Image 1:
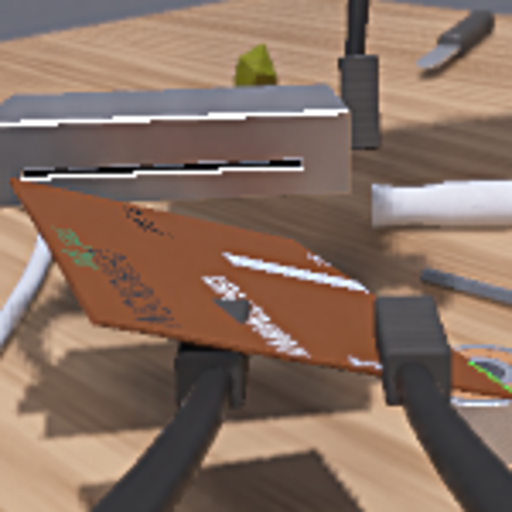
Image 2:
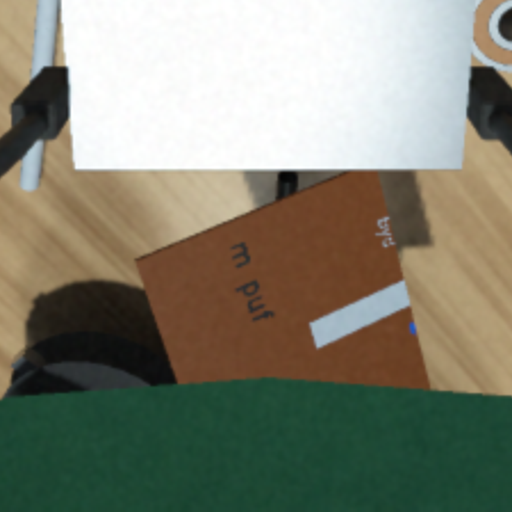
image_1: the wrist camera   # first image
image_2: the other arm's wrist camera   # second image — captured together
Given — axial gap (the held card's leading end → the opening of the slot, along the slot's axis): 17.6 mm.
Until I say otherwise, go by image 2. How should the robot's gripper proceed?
Tilt the held card's rear end 14 deg to the left, pivoting on its leading end. Turn it 18 deg anticlockwise, as seen from its rear end. Shift the held card 0.9 mm to the right and 4.3 mm nearer to the camera. Then slide it straight in.

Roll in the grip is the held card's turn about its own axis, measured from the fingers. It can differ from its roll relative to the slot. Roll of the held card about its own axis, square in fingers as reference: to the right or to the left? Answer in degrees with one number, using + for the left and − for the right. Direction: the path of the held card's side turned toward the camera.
-18
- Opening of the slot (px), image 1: [164, 169]
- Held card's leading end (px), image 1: [157, 212]
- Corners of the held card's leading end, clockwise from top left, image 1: [18, 178], [286, 238], [285, 242], [16, 183]
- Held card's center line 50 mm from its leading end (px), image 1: [234, 282]
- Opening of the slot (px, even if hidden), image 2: [263, 143]
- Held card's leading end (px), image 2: [258, 208]
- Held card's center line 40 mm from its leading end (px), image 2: [304, 361]
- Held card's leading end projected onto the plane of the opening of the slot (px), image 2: [258, 132]
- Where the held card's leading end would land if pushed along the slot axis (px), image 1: [160, 190]
